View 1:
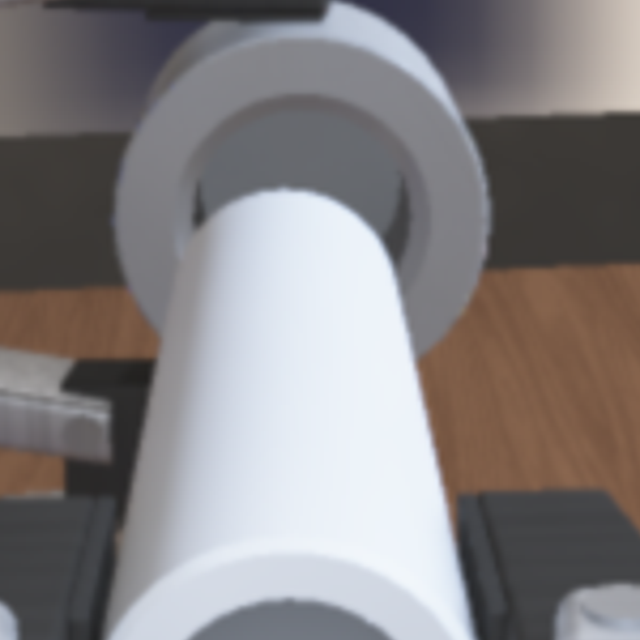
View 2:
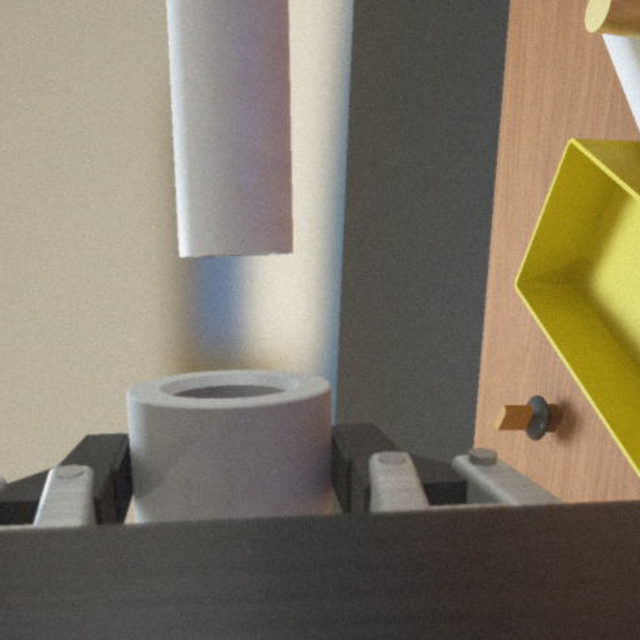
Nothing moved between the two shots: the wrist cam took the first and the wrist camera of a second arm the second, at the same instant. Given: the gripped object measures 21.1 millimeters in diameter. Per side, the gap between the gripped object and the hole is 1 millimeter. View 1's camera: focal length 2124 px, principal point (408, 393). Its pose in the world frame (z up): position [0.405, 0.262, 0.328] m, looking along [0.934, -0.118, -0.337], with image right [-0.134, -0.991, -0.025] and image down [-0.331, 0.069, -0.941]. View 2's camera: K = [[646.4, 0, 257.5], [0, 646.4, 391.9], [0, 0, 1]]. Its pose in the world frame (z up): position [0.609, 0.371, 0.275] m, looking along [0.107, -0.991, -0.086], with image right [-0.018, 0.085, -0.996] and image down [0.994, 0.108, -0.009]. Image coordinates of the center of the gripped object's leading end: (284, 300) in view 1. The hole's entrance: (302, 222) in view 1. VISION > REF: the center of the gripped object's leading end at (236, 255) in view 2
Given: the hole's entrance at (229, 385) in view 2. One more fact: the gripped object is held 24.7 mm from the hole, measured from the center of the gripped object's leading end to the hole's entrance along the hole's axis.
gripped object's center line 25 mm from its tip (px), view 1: (285, 373)
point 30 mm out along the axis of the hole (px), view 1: (306, 290)
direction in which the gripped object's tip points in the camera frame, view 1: [-0.06, -0.28, 0.96]
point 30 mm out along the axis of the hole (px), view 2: (223, 226)
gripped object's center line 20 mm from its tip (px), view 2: (232, 141)
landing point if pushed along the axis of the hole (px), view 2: (241, 386)
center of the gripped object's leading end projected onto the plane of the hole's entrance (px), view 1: (283, 243)
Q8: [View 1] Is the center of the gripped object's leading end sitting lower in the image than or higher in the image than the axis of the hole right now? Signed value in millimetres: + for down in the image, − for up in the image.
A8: 2.3
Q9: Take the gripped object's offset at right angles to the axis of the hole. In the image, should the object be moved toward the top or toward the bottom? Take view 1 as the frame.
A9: Top
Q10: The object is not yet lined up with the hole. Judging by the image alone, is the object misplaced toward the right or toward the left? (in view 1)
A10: Toward the left
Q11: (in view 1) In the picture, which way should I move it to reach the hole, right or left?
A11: right
